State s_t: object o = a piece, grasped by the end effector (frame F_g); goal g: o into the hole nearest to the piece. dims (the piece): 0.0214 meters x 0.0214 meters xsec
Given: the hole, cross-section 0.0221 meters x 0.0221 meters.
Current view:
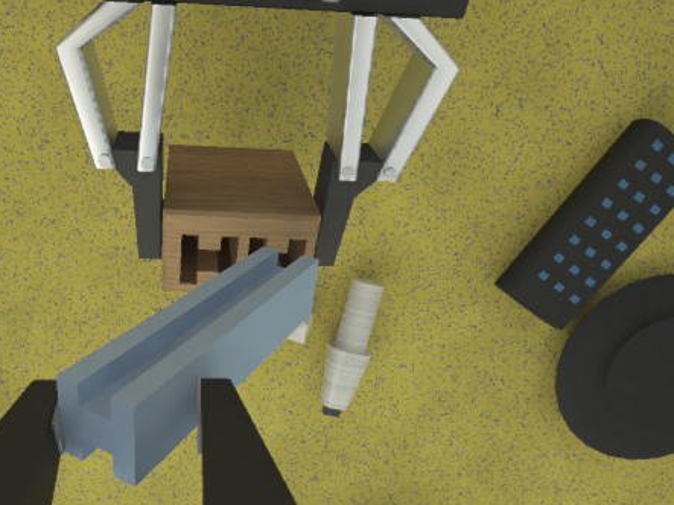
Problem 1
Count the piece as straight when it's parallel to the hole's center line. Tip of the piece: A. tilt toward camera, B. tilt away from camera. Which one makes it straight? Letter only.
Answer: A

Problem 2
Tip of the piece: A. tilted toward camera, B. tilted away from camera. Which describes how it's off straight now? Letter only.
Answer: B

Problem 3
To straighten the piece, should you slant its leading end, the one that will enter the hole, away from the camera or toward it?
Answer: toward

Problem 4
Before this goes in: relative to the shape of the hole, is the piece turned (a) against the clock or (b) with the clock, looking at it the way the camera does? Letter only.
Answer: a

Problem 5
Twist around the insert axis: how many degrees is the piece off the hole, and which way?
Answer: 3.3°, counterclockwise

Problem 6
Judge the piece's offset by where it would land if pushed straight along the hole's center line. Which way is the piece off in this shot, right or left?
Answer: It's off to the right.

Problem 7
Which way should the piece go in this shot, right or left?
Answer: It should go left.

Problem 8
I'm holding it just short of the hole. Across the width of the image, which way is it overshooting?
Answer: To the right.

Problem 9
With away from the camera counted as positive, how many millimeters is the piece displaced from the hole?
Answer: -3 mm

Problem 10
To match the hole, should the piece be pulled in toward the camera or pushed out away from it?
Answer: Pushed out

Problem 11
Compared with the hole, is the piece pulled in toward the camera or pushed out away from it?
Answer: Pulled in

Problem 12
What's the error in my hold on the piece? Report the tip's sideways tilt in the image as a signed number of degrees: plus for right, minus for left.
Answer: 27.5°

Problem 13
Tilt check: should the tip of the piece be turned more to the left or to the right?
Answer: left

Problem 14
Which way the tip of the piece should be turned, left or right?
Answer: It should be turned to the left.

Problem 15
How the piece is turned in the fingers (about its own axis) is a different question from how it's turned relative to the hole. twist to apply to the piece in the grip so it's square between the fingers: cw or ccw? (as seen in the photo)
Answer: ccw

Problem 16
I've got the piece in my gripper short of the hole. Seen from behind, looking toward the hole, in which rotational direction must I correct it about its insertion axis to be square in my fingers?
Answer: Counter-clockwise
